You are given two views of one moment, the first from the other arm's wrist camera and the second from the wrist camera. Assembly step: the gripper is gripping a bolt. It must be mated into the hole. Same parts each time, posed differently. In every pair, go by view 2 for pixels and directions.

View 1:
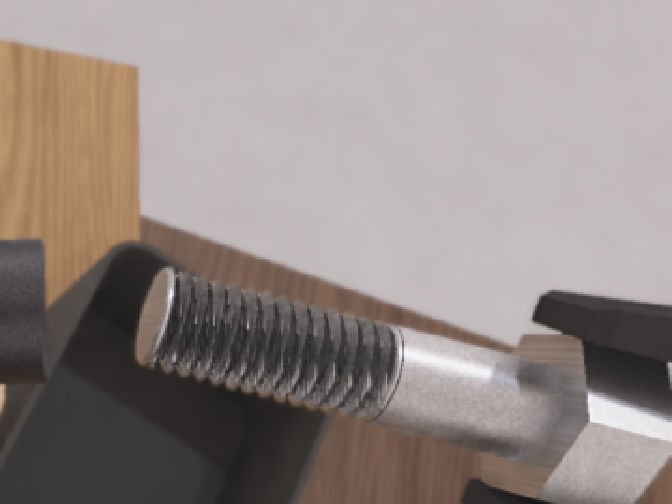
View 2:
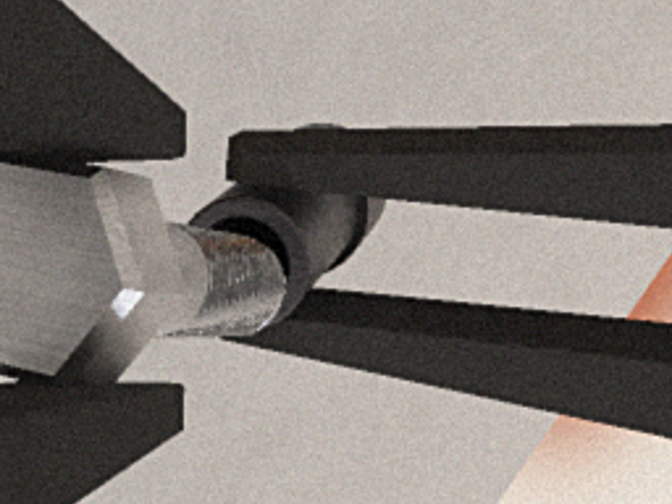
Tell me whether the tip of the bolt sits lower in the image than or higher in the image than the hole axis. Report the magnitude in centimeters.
0.06 cm higher

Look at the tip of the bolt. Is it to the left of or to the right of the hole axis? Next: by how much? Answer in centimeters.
0.28 cm right

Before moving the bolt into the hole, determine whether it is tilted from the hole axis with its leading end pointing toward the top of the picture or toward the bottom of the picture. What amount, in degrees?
16° down

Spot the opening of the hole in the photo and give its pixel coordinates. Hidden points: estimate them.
(241,264)

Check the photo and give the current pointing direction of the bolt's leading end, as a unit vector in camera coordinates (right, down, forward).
[0.41, -0.01, 0.91]

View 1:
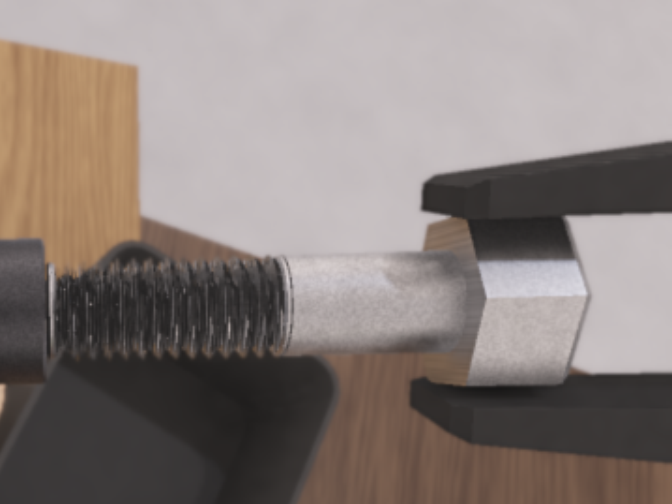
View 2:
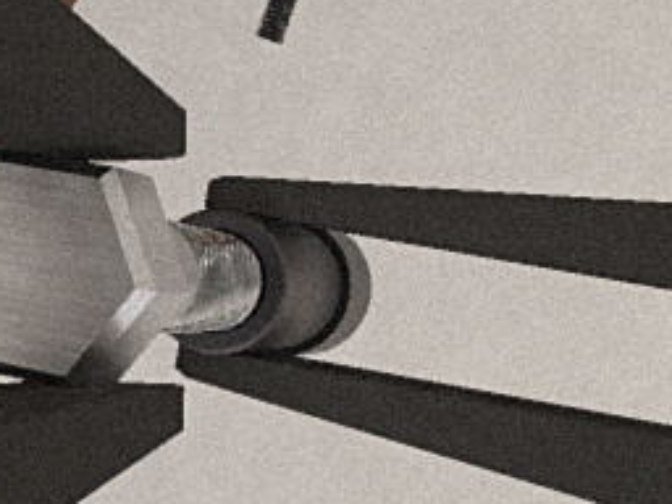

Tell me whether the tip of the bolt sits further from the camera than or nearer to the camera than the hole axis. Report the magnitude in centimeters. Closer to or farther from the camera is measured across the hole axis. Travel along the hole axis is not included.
0.00 cm

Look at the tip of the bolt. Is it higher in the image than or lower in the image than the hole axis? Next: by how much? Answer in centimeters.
0.00 cm

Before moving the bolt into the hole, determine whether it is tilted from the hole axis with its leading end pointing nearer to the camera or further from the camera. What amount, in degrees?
0°

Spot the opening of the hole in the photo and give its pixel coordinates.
(215,281)

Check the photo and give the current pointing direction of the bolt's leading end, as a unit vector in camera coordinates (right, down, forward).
[0.35, -0.03, 0.94]

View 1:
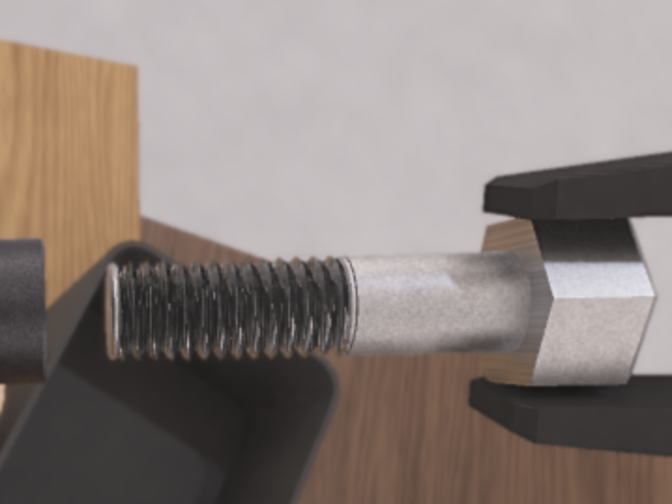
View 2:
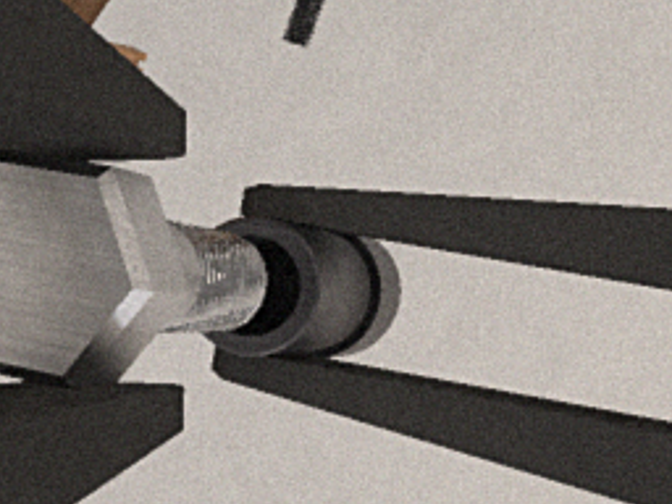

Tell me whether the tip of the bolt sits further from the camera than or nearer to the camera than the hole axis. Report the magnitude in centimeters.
0.17 cm further

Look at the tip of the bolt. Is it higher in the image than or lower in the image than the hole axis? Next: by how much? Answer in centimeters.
0.04 cm higher

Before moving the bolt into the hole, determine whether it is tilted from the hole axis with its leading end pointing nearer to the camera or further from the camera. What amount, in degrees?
0°

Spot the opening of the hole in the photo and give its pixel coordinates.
(250,286)

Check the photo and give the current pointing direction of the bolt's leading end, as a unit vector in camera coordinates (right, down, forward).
[0.37, -0.03, 0.93]
